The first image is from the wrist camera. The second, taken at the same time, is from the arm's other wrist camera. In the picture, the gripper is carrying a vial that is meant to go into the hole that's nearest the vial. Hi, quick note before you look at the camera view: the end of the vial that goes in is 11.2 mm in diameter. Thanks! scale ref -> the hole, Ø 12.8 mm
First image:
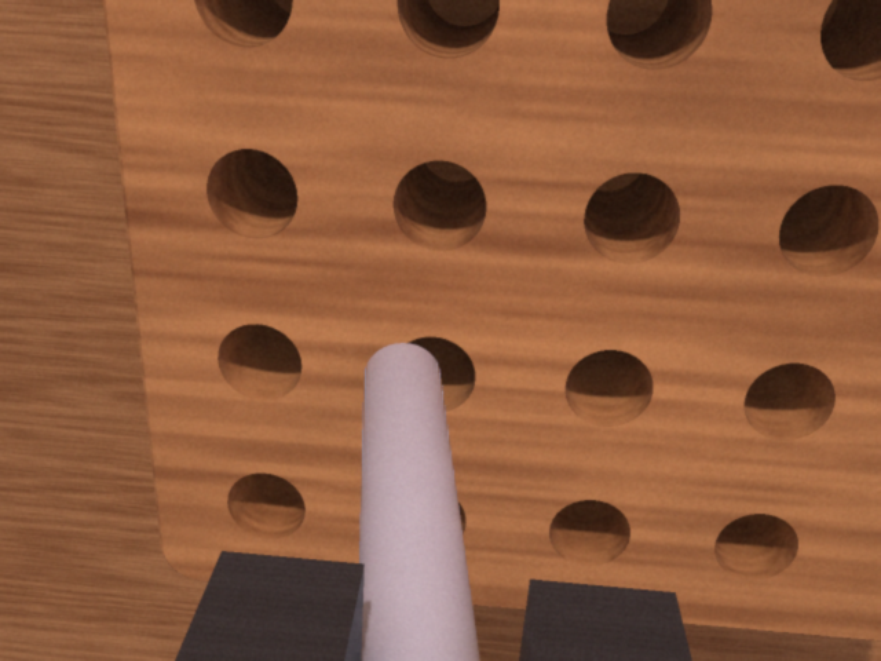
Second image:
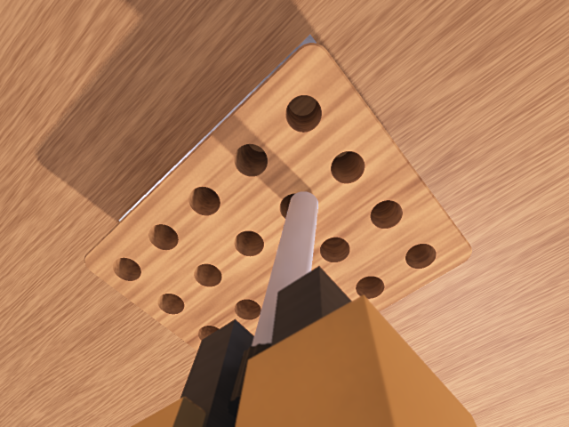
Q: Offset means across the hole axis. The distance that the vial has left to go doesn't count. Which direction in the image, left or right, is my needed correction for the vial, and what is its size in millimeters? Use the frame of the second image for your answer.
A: Left, 3.6 mm
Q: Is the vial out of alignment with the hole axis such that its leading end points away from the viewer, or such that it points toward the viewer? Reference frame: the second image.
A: toward
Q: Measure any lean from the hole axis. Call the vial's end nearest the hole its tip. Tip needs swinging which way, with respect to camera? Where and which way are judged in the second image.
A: Away from the camera.
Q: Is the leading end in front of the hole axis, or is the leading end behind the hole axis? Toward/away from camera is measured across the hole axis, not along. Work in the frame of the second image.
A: in front
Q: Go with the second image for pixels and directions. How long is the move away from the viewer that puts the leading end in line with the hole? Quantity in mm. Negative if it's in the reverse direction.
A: +2.6
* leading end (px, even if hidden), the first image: (402, 374)
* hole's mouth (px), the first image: (432, 375)
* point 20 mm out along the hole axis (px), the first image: (418, 447)
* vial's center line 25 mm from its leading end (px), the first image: (407, 469)
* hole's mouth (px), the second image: (295, 208)
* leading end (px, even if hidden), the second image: (304, 203)
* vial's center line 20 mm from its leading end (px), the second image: (299, 231)
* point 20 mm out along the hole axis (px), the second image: (295, 232)
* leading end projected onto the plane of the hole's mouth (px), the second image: (304, 202)
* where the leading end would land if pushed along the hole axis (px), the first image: (402, 371)
